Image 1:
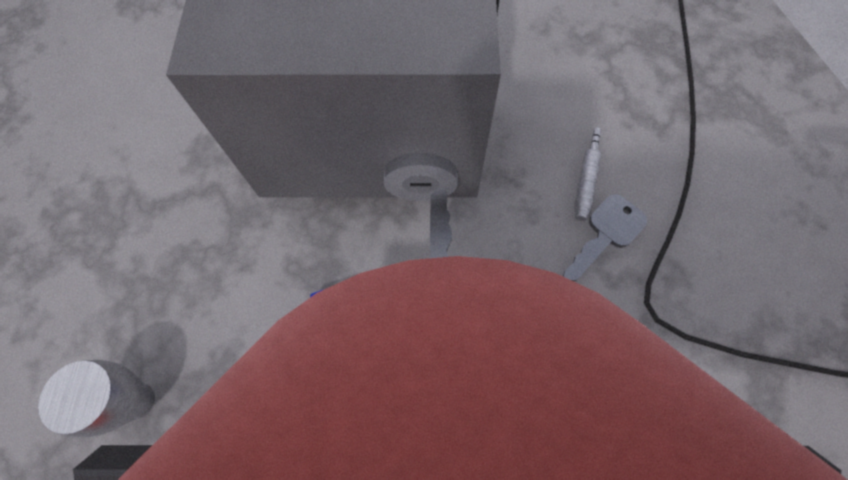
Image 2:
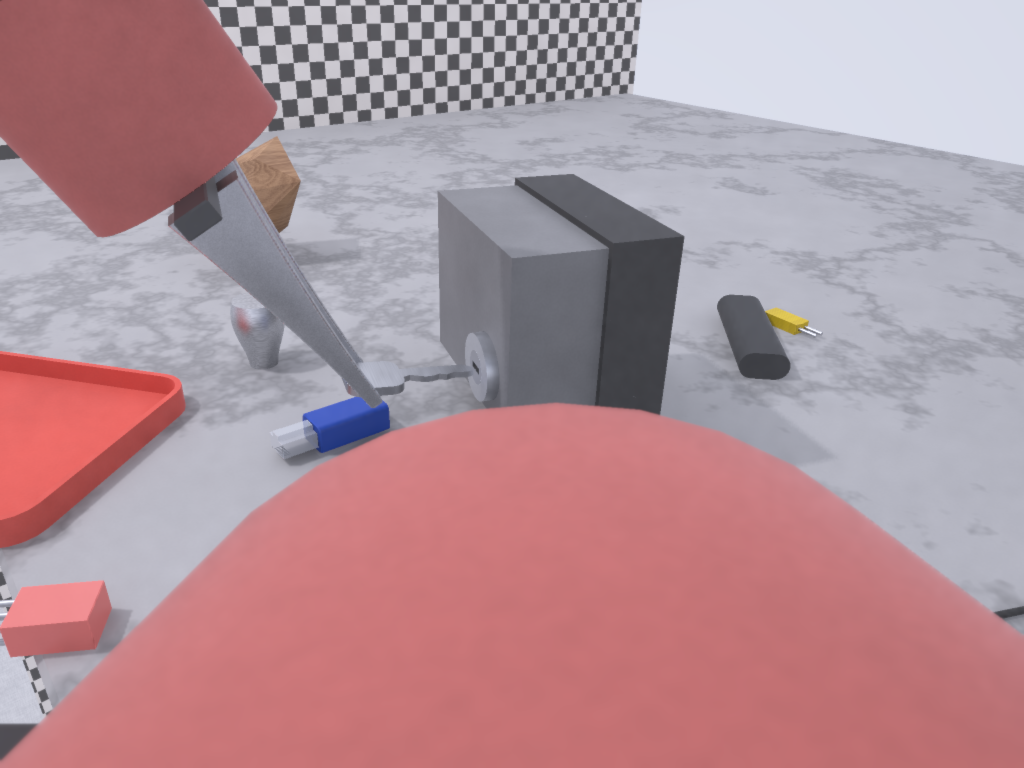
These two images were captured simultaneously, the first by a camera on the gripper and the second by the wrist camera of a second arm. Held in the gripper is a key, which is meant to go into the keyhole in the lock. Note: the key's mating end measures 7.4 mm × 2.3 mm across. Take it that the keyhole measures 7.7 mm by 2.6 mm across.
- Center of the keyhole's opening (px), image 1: (420,184)
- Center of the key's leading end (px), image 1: (440,189)
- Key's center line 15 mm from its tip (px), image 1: (441,227)
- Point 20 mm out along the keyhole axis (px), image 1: (420,235)
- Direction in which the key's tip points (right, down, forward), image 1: [0.00, -0.90, 0.44]
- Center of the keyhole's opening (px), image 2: (475,367)
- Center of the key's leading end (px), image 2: (472,371)
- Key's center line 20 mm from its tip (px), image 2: (420,375)
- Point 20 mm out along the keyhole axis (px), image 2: (424,374)
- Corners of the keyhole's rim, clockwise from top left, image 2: (472,360), (478,368), (478,374), (472,365)
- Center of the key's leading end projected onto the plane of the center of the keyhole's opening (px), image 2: (481,369)
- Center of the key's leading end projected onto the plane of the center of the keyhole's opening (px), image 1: (440,180)
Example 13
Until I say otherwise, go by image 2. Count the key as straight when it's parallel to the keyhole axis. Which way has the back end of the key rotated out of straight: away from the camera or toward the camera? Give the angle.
Toward the camera, 2°
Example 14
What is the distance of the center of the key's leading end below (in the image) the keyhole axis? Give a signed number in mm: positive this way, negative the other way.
1
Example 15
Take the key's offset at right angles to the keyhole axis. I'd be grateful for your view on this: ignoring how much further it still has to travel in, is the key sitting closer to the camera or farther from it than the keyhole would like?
closer
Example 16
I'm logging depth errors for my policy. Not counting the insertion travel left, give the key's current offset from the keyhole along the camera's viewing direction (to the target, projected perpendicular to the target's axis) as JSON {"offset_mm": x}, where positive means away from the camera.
{"offset_mm": -8}
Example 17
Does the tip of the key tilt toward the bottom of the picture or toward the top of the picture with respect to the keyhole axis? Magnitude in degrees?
Down, 4°
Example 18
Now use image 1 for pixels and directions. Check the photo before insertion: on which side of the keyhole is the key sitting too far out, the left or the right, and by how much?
The right, 7 mm
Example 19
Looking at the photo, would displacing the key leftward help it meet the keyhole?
Yes
